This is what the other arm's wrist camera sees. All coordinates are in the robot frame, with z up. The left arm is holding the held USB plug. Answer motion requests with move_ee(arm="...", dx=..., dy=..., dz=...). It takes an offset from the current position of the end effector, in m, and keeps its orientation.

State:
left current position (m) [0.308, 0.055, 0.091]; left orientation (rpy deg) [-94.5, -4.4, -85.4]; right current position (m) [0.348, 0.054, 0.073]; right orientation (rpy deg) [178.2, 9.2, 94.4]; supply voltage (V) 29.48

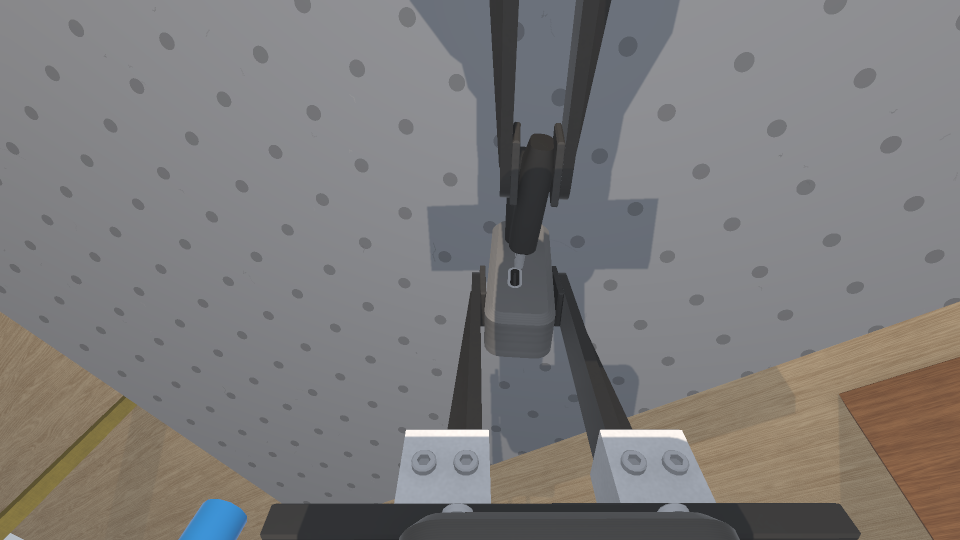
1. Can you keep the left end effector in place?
move_ee(arm="left", dx=0.000, dy=0.000, dz=0.000)

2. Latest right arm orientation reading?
[178.2, 9.2, 94.4]
